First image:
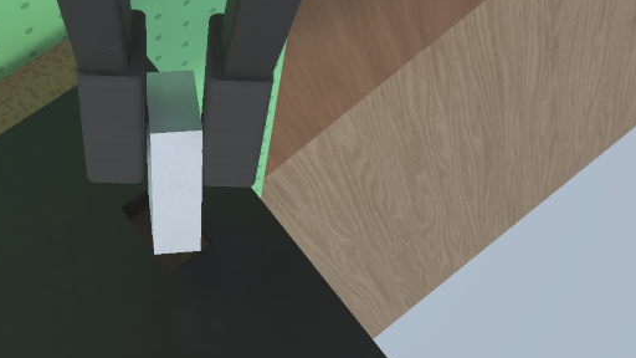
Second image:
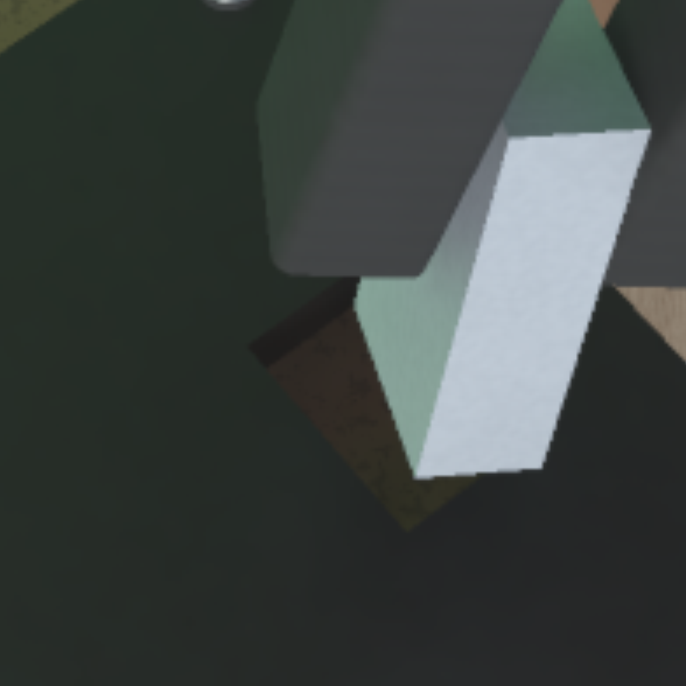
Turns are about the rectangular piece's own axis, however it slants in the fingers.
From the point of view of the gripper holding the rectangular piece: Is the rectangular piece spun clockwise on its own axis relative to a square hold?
No
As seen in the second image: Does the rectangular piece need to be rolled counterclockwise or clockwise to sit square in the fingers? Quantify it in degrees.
Clockwise, 6°
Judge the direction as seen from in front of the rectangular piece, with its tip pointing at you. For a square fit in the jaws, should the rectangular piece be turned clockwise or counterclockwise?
Counterclockwise
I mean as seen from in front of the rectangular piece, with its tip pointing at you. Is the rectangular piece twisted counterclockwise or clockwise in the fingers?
Clockwise
